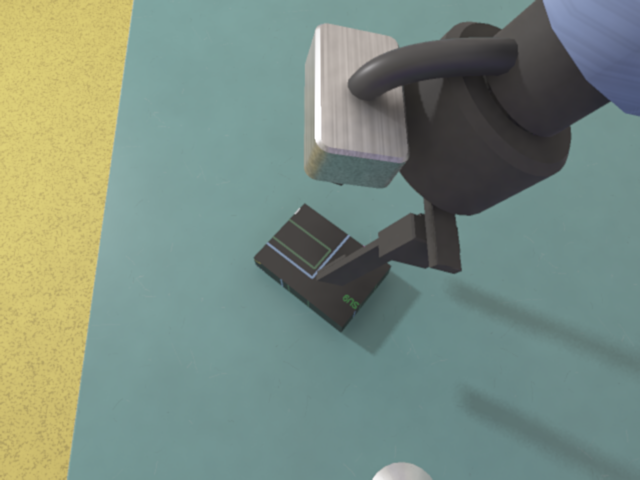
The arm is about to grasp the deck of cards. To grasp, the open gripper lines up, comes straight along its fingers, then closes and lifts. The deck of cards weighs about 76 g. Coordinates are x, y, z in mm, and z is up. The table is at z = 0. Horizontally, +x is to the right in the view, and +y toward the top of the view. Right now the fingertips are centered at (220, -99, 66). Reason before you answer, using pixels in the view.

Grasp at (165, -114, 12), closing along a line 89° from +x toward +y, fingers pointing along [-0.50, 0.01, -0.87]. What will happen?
Open fingertips: (254, 318) and (260, 233)
Their height above the table: 12 mm
Way in: clear.
The fingers overlap it by 12 mm from their tips.
They meet a corner or a slope.
That's too steep for friction to hold.
Answer: It slips out as the fingers close.
